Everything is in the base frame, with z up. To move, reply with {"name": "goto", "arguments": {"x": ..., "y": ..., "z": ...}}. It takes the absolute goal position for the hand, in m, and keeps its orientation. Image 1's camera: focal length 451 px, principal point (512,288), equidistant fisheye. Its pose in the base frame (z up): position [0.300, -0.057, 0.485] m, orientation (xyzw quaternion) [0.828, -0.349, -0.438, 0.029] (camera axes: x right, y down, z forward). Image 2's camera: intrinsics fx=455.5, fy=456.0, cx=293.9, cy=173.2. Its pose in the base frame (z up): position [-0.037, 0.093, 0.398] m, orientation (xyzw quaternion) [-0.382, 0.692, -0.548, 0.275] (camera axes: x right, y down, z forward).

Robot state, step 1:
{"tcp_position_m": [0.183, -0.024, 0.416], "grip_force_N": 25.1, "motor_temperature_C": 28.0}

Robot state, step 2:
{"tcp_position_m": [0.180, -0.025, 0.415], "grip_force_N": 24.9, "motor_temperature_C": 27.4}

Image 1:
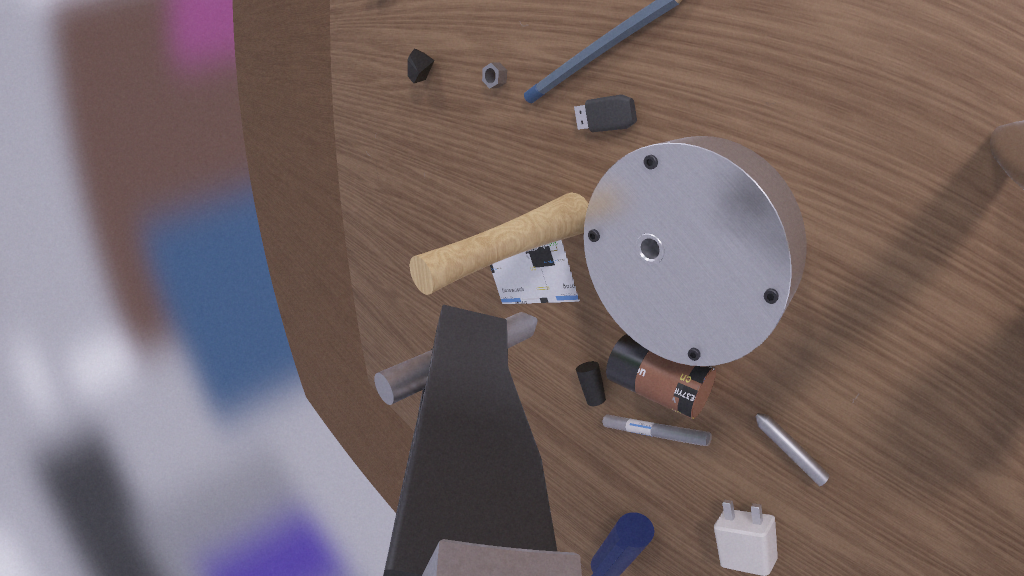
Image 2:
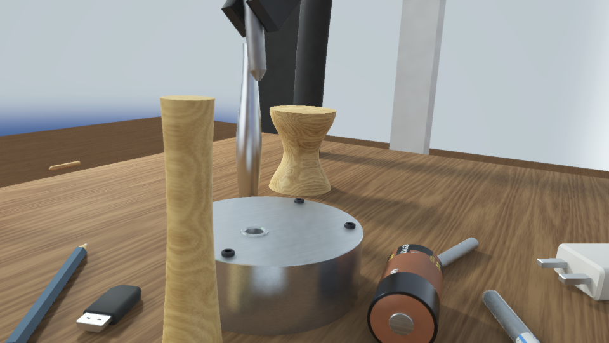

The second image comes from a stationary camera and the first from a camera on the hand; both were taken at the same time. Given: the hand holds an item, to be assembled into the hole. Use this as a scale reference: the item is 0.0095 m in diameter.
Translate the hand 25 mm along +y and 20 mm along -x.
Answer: {"name": "goto", "arguments": {"x": 0.160, "y": 0.000, "z": 0.415}}
